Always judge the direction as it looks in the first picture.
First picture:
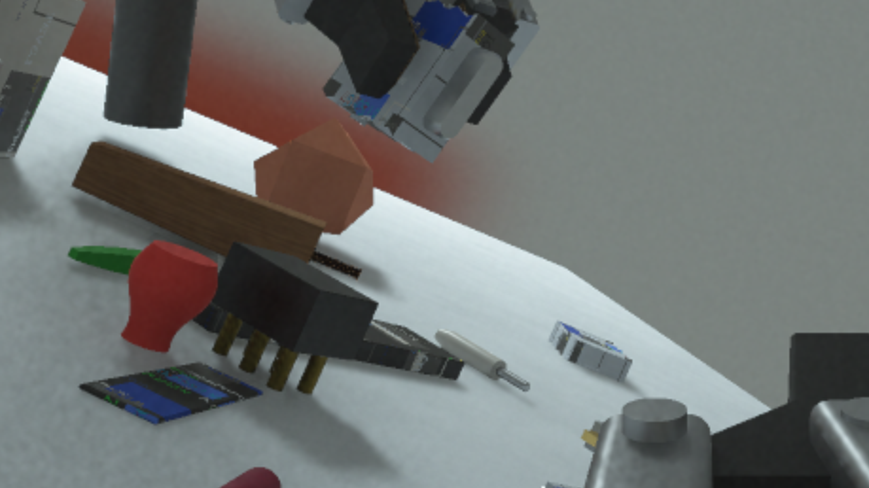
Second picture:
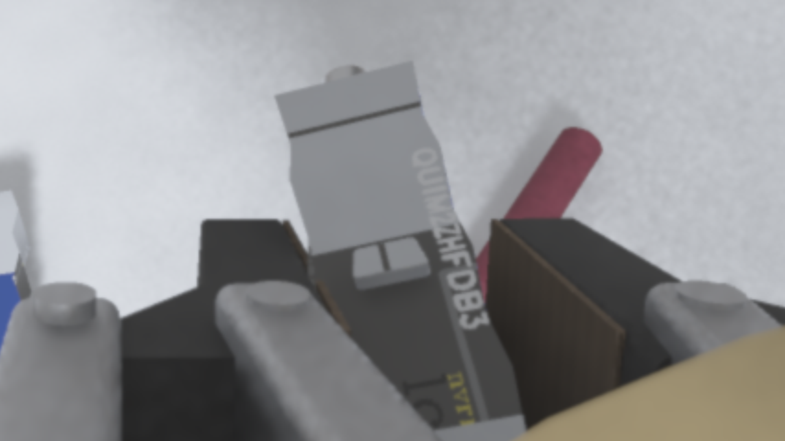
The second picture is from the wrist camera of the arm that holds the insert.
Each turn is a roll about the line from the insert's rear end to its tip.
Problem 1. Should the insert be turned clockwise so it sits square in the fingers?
No
